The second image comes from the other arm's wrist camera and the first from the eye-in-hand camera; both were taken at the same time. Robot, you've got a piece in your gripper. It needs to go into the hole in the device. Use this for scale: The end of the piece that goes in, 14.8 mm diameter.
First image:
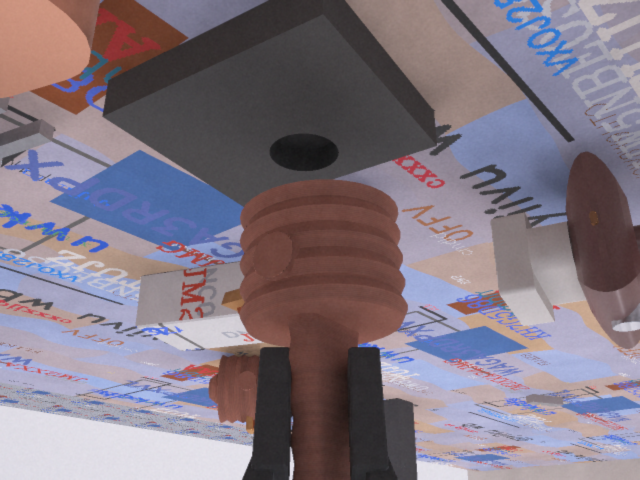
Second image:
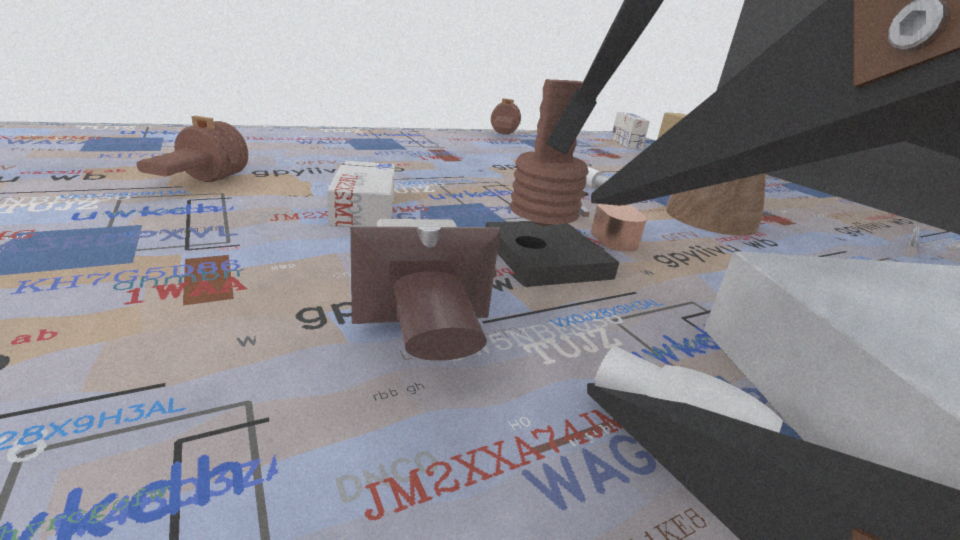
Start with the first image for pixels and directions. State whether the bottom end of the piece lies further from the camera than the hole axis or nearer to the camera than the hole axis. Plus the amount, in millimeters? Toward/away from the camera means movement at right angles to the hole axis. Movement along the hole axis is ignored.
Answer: Nearer, 3.9 mm
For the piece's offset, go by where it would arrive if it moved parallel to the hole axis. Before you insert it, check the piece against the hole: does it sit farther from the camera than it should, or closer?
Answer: Closer
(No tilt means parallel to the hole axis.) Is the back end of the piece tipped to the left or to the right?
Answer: right
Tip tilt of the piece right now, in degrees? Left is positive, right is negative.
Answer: +2°
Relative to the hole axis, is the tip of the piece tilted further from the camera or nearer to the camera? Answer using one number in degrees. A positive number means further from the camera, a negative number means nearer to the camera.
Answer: 0
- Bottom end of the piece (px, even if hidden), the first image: [318, 193]
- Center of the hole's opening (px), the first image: [304, 153]
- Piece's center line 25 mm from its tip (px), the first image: [323, 307]
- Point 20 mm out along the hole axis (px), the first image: [303, 235]
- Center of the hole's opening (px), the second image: [530, 242]
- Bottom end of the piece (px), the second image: [542, 221]
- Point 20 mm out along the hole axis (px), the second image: [537, 202]
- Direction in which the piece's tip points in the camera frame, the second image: [-0.09, 0.87, 0.48]
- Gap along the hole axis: 12.3 mm
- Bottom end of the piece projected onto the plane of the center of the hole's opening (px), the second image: [538, 246]
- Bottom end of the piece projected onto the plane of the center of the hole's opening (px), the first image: [318, 143]
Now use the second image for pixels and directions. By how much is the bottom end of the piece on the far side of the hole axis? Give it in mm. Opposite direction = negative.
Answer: -3.3
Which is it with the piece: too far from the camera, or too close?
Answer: Too close to the camera, 3.3 mm.
